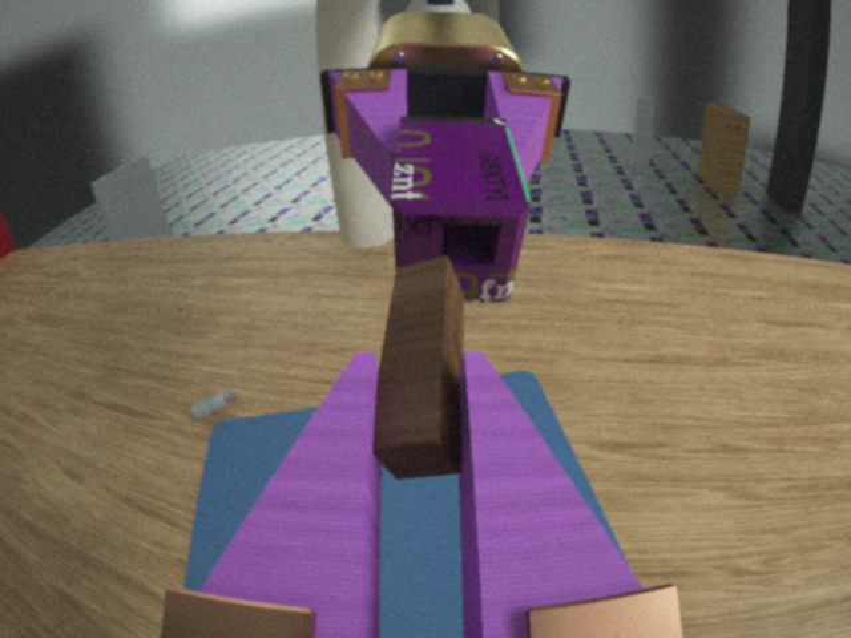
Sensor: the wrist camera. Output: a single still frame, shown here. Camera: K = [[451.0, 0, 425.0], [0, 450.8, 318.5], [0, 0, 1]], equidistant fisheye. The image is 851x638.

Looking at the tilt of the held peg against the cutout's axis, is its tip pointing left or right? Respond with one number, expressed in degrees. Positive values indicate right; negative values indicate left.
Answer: +3

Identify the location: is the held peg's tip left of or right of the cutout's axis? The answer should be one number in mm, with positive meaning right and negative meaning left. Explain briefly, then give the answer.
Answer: Tip at (430, 280), cutout at (470, 245)
Gap along the axis ≈ 9.9 mm
Pushed straight in, it lands at (430, 246)
Its miss has a component of 39.4 px left
Scale that way ≈ 4.82 px/mm
Offset = 39.4 / 4.82 = 8.2 mm
Answer: -8.2

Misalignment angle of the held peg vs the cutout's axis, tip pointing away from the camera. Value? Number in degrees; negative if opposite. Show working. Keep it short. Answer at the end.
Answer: Tip at (430, 280)
30 mm back along its center line: (419, 412)
If it were straight, that would be at (432, 423)
The difference has a component of 10.5 px closer to the camera
At about 2.97 px/mm, that's 10.5 / 2.97 = 3.5 mm
Its back end leans asin(3.5 / 30) = 7° that way, so its tip points farther from the camera
Answer: +7

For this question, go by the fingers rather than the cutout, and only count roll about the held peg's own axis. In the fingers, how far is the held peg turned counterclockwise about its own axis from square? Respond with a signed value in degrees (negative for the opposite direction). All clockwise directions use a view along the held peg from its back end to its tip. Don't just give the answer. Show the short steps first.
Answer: Across its tip, its midline runs from (406, 286) to (455, 274)
Square in the fingers, that would run from (404, 279) to (457, 282)
So it's rolled about 21° counterclockwise
Answer: +21

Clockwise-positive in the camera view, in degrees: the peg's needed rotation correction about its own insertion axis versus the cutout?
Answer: 21°

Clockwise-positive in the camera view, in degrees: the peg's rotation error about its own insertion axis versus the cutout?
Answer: -21°

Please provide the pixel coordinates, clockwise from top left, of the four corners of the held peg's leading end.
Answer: (396, 267), (447, 254), (463, 293), (416, 305)

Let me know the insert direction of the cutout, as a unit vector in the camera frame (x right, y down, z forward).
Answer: [0.00, -0.78, 0.63]

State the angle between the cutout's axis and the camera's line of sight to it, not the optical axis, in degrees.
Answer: 42

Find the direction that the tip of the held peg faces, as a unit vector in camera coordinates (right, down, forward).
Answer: [0.06, -0.70, 0.71]

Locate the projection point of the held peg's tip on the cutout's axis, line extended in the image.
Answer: (473, 280)
